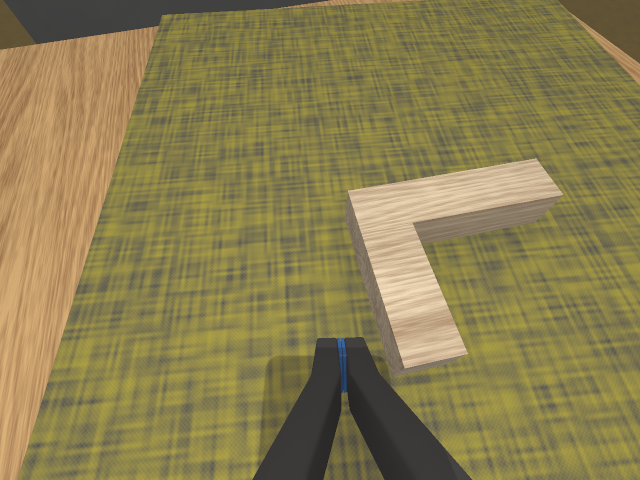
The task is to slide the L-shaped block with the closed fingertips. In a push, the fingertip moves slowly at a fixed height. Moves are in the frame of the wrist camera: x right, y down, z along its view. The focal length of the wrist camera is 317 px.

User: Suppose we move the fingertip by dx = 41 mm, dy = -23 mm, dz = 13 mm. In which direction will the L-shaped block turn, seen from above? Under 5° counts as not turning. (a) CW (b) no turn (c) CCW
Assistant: c

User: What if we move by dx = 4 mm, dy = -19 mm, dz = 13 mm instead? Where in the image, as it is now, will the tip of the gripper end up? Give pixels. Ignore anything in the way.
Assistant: (347, 307)
